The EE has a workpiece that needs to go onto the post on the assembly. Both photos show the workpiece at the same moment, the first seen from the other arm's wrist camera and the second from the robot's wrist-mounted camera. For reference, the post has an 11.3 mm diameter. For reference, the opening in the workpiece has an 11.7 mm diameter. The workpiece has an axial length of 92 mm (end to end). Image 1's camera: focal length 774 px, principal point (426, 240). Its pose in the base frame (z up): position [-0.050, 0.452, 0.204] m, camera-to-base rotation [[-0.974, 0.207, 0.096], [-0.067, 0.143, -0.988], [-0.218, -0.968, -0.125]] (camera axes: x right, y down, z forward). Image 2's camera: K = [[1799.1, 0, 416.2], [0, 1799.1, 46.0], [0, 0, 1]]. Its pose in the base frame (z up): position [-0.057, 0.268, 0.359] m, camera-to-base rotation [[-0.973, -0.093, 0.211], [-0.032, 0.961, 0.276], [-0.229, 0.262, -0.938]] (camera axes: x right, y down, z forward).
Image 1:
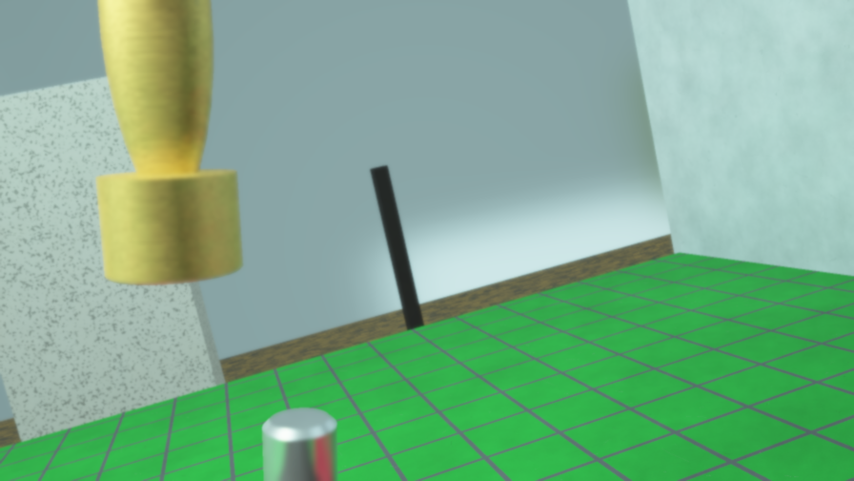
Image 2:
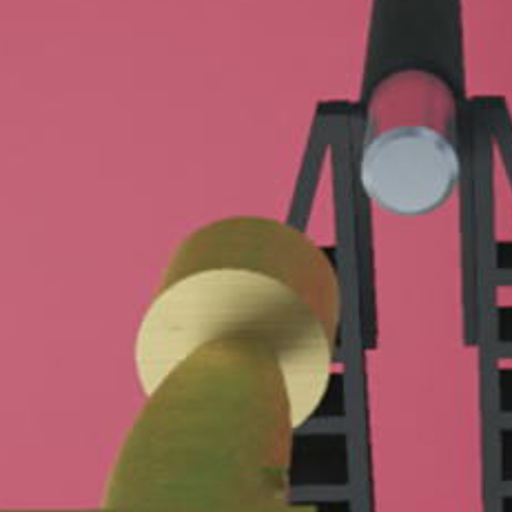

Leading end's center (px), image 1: (175, 271)
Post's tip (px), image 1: (299, 418)
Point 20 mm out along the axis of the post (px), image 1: (296, 290)
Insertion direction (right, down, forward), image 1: [0.00, 0.99, 0.14]
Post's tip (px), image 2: (409, 174)
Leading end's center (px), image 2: (250, 298)
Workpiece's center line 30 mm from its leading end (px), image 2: (208, 441)
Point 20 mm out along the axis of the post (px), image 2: (407, 239)
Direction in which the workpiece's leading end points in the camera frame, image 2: [0.04, -0.29, 0.96]
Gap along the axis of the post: 24 mm
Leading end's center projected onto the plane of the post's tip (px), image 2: (270, 215)
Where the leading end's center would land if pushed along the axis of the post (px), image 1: (183, 429)

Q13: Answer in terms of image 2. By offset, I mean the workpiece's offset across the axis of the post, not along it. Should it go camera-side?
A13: Yes.

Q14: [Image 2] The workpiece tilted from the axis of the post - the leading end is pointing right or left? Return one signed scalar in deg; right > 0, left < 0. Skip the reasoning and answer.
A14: 1

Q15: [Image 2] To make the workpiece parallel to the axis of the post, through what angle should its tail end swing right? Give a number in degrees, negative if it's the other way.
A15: 1

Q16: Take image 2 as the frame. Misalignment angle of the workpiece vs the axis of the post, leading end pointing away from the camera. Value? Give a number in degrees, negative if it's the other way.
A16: -1

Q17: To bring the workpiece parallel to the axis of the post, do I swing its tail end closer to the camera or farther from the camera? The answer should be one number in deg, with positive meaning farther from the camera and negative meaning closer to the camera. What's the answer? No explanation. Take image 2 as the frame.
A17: -1
